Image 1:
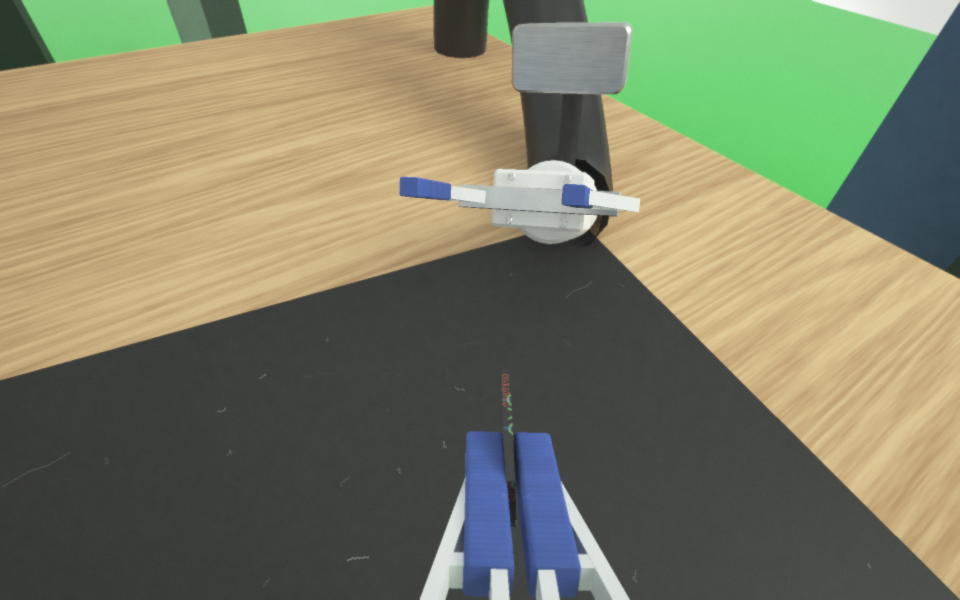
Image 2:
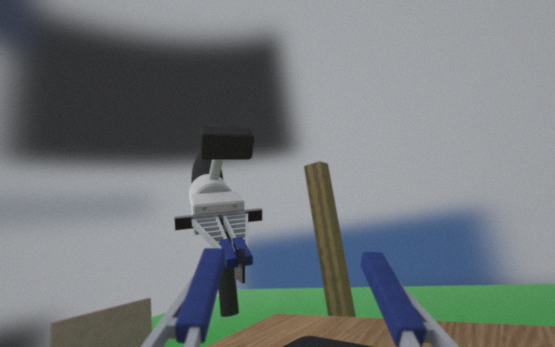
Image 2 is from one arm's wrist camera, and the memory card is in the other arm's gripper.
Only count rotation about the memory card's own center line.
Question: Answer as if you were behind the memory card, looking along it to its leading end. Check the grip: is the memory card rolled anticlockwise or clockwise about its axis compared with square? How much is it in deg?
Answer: Anticlockwise, 5.8°
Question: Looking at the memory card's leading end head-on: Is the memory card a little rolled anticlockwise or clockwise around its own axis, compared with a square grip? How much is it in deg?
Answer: Clockwise, 5.8°
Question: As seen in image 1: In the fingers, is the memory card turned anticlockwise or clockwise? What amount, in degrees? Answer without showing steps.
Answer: Anticlockwise, 5.8°
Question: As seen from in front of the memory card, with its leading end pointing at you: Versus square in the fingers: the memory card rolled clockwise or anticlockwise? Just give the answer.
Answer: Clockwise
